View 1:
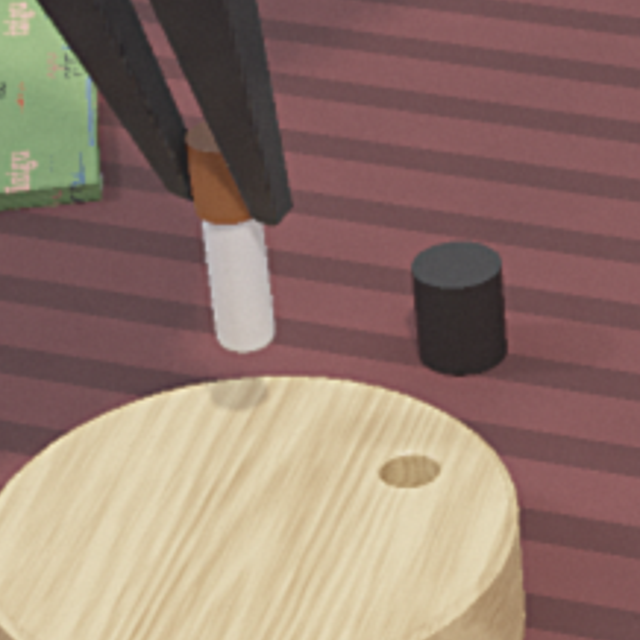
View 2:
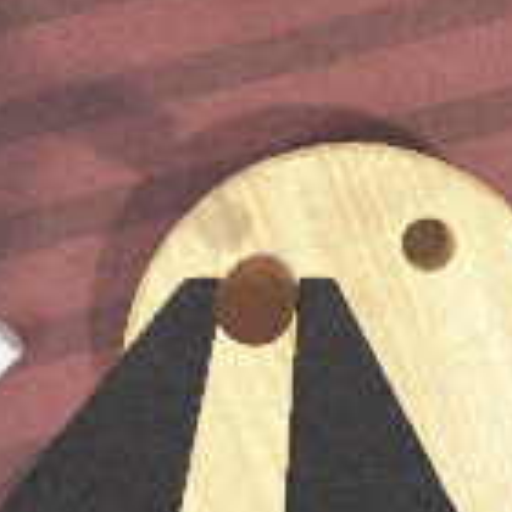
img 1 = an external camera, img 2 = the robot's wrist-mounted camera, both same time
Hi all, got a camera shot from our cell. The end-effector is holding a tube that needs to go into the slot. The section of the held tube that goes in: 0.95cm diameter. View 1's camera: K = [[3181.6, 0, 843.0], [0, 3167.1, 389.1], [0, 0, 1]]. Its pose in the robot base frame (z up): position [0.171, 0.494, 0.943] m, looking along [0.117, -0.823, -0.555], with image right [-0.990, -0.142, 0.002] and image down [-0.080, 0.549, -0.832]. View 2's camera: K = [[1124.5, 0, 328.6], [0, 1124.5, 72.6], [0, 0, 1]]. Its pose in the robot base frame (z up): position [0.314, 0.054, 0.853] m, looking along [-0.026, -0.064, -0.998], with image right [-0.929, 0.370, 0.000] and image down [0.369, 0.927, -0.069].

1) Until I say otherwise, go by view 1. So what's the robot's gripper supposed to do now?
Move the tube 24 mm right and 16 mm to the near side. Then slide it straight in.
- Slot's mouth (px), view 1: (409, 469)
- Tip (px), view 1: (246, 337)
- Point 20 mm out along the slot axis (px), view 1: (400, 369)
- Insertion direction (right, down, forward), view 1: [0.00, 0.83, 0.56]
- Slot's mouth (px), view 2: (428, 244)
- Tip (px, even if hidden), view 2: (269, 274)
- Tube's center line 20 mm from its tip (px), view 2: (262, 288)
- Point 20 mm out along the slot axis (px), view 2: (438, 253)
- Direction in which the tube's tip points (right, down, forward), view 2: [0.00, 0.07, 1.00]
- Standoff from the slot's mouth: 19 mm
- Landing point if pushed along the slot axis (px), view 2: (274, 263)
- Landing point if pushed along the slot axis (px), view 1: (257, 430)
